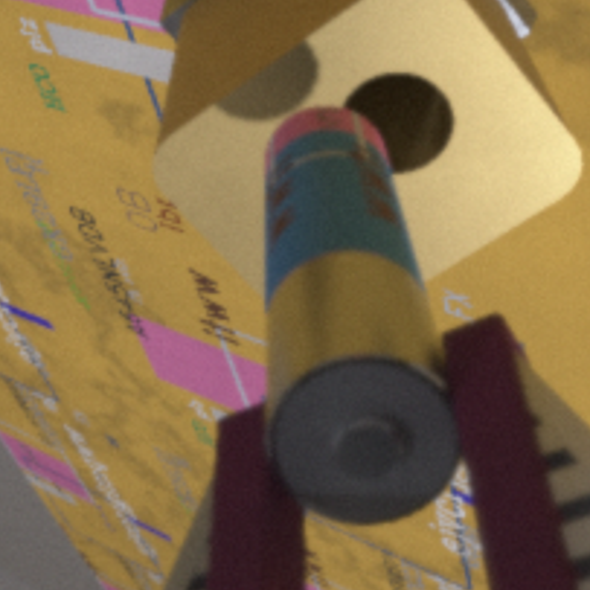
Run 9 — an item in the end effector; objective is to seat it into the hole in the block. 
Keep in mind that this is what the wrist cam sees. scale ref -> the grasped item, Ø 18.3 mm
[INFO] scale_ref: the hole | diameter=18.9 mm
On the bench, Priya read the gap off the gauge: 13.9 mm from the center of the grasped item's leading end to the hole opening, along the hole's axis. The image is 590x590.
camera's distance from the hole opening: 17.7 cm
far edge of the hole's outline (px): (402,173)
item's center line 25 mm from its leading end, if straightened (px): (333,261)
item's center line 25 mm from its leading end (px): (336,239)
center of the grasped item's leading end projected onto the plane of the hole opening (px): (321,117)

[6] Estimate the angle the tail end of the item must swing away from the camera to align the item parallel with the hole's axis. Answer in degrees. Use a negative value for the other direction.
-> 7

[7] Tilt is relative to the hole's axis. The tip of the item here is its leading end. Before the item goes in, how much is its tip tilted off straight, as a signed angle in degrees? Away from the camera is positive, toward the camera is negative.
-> +7°

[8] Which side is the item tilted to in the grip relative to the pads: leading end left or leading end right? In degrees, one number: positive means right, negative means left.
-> -6

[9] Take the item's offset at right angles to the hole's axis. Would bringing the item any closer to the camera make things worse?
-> Yes

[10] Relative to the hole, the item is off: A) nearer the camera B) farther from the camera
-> A
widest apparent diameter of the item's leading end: 121 px
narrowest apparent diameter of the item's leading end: 112 px
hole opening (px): (395,124)

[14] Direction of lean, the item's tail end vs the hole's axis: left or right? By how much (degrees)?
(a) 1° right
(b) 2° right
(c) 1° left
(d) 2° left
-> b

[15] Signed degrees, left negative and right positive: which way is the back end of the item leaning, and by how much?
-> +2°
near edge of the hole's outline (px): (388,72)
